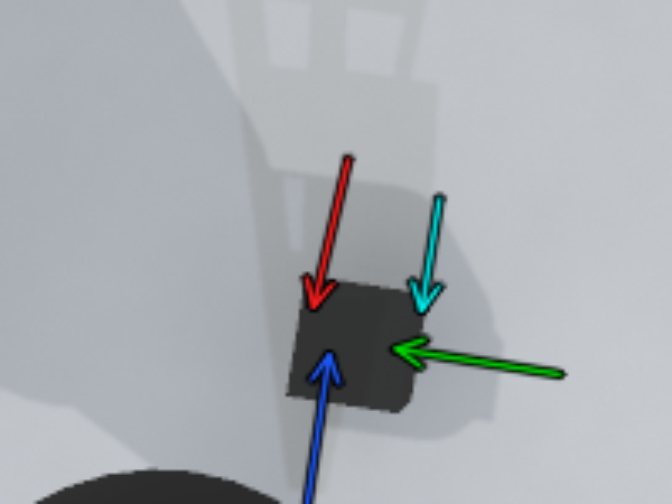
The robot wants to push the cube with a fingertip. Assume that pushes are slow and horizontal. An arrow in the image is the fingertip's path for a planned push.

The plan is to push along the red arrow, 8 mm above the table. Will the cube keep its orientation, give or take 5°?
No.
